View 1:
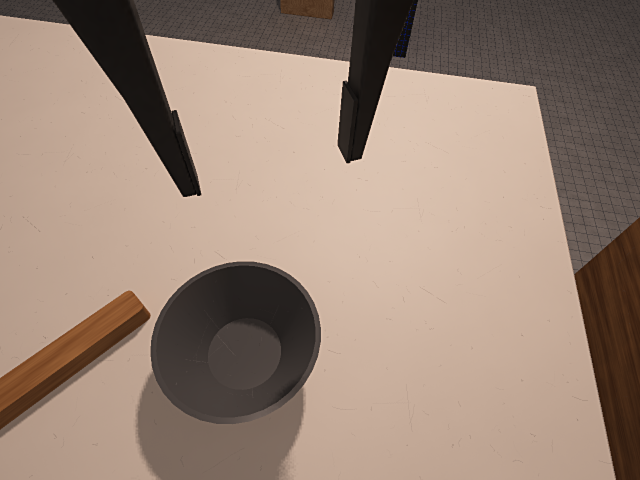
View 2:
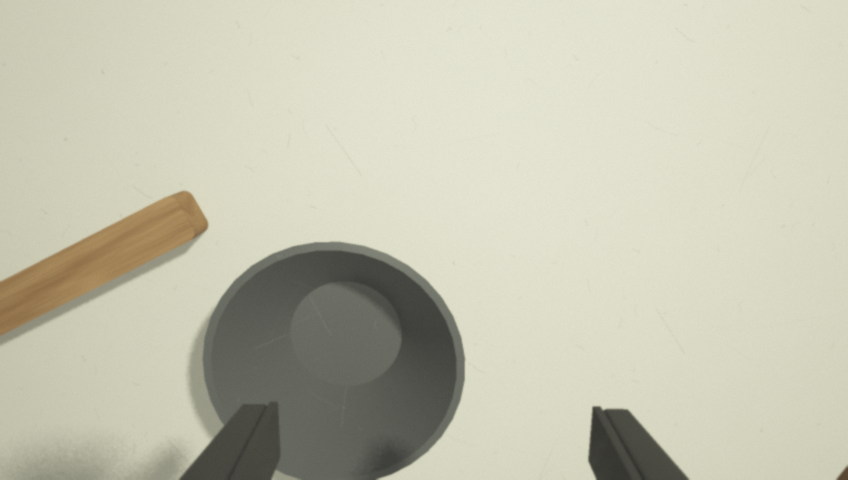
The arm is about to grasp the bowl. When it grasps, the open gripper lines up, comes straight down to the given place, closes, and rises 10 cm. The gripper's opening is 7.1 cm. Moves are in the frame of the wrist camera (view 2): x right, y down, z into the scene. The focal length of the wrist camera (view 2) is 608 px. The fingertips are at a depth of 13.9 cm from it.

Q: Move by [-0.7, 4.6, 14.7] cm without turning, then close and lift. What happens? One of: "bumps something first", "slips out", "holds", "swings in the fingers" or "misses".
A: bumps something first

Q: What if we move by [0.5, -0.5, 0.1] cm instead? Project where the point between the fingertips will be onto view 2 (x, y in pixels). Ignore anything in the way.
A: [458, 405]

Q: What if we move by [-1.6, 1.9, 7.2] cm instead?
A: [384, 420]
